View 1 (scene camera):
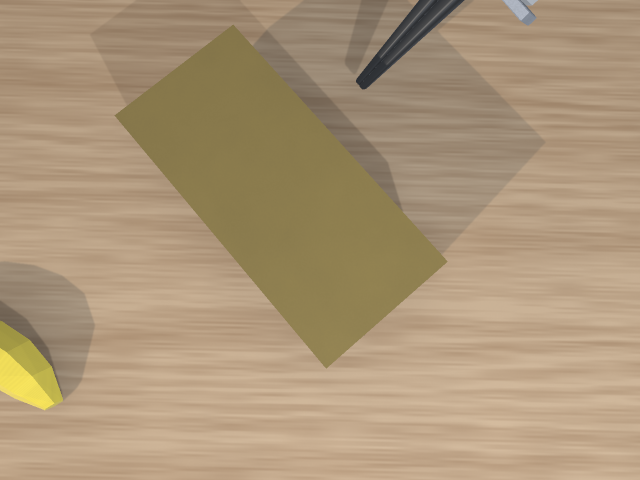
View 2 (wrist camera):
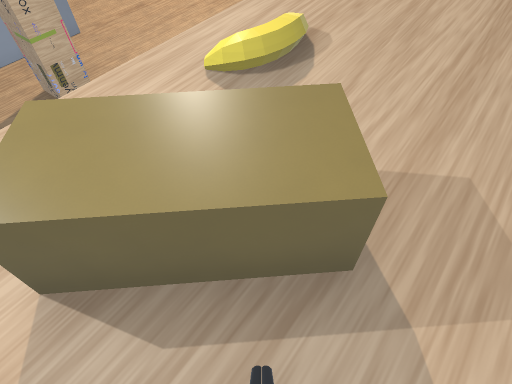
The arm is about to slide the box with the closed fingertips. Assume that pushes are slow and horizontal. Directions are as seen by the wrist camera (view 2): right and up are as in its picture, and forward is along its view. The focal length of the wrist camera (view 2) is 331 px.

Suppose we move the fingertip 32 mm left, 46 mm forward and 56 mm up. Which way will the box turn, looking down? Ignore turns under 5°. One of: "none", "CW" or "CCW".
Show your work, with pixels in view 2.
The push goes from (261, 369) to (203, 227).
In view 2, it goes mostly up.
The center of mass is at (192, 187). Projected to the push's height, it's at (197, 206).
The push's line passes through the center of mass.
Pushing up, through the center of mass, slides it with almost no turn.
Answer: none
